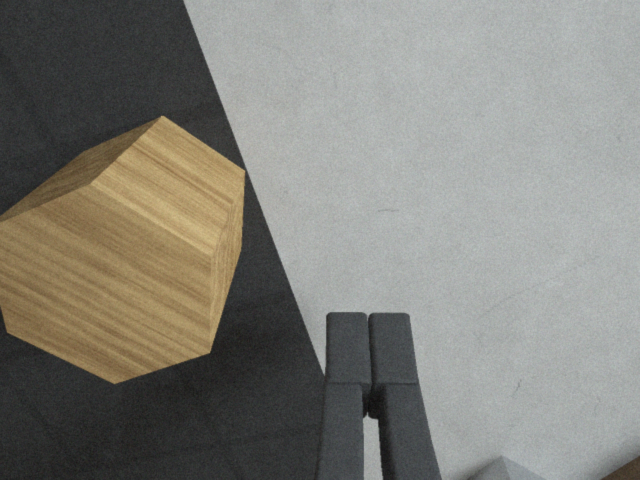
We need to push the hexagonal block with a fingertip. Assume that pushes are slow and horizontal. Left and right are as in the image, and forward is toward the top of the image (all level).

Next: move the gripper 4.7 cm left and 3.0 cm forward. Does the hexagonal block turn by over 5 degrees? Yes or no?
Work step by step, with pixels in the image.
The push goes from (365, 333) to (150, 221).
In the image, it goes mostly left.
The center of mass is at (140, 242). Projected to the push's height, it's at (135, 249).
The push's line passes above the center of mass.
Pushing left, above the center of mass, turns it counterclockwise.
Answer: Yes
